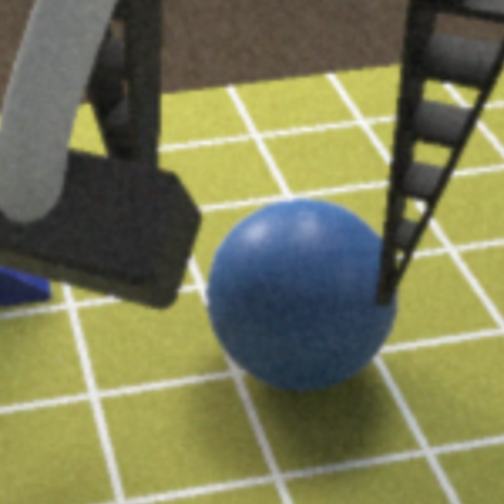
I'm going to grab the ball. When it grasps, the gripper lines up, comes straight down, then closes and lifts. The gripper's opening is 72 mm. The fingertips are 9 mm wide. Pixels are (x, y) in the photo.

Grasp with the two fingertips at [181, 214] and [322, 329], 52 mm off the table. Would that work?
No.
